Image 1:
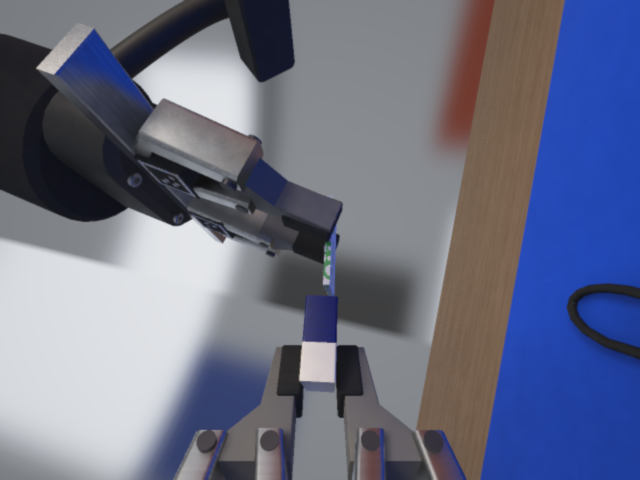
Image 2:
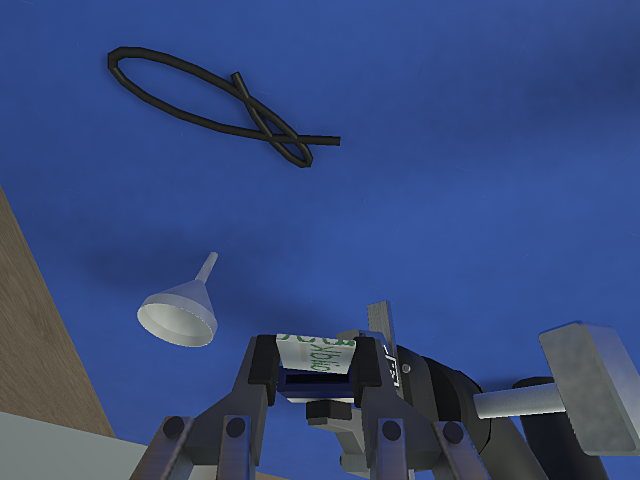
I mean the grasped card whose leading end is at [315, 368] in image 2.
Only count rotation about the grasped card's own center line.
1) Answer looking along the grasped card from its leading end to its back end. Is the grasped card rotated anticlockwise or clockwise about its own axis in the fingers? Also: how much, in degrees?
Anticlockwise, 4 degrees
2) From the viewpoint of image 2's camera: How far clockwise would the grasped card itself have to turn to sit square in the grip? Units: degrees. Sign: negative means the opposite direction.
-4
